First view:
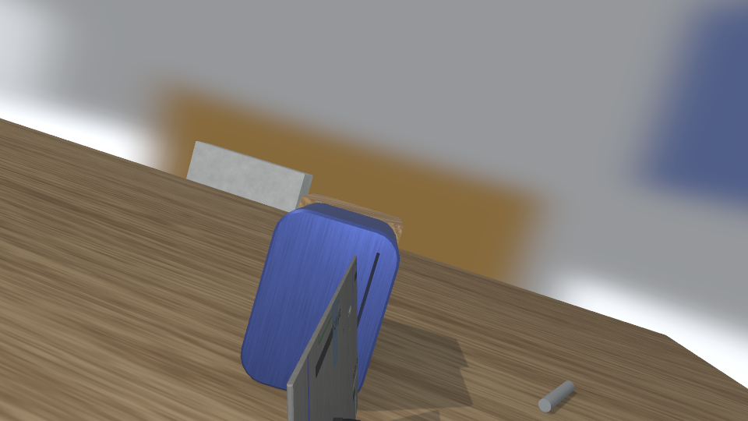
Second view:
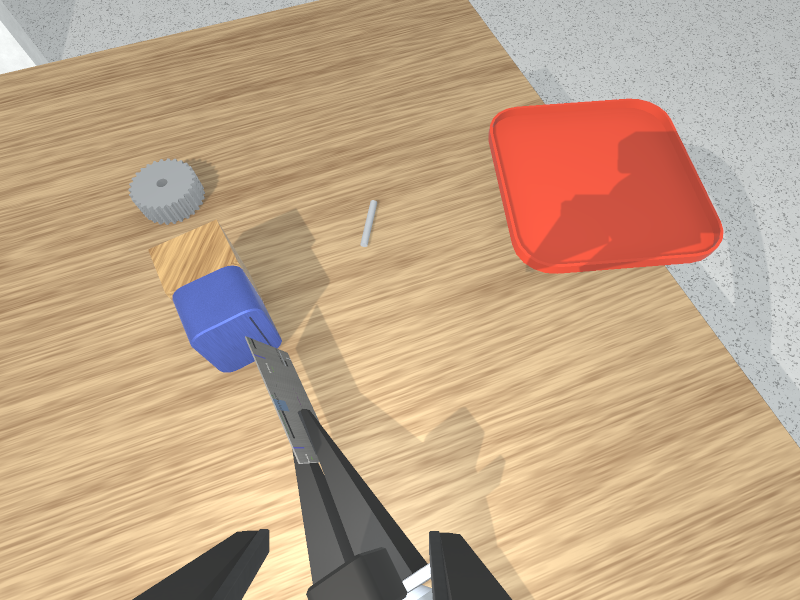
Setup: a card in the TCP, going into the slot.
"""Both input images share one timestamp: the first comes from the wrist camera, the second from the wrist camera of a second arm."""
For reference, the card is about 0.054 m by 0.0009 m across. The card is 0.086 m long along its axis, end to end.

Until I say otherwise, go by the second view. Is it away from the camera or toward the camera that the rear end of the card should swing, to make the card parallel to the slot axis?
Toward

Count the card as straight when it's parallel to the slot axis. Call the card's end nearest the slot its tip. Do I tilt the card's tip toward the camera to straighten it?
No.

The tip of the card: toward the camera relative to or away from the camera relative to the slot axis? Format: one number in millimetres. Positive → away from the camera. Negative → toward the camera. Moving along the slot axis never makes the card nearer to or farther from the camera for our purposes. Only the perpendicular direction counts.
0.0

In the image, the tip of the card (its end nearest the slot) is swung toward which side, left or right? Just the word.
right

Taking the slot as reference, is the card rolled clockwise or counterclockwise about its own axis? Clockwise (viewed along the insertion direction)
Counterclockwise

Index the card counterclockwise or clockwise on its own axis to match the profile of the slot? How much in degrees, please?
Clockwise, 16°
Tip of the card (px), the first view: x=356, y=332
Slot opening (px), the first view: x=357, y=322
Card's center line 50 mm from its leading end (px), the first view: x=333, y=416
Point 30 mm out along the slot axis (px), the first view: x=351, y=357
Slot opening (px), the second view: x=262, y=333
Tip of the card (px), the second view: x=267, y=345
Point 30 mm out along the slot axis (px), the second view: x=279, y=369
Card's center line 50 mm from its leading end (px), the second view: x=296, y=410
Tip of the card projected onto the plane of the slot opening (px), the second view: x=262, y=333
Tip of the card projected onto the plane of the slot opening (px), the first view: x=357, y=322
